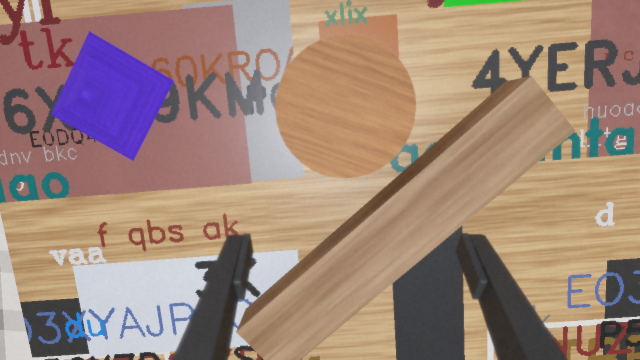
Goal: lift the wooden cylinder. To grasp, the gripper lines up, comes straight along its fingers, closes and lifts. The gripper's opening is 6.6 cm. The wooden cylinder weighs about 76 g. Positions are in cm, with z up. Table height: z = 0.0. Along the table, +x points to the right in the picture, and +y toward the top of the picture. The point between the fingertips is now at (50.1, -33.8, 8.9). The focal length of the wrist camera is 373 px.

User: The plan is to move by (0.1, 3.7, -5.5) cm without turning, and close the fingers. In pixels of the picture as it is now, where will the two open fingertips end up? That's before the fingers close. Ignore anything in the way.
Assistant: (275, 124) and (422, 123)

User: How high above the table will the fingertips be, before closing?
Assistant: 3.4 cm

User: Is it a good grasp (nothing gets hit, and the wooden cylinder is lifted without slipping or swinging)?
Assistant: Yes

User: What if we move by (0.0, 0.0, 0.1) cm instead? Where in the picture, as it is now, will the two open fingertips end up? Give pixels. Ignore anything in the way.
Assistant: (251, 242) and (458, 242)

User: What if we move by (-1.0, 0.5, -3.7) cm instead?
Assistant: (244, 201) and (402, 200)

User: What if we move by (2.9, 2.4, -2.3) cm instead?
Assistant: (339, 159) and (517, 158)

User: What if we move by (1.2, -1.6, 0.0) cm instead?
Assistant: (289, 289) and (491, 289)
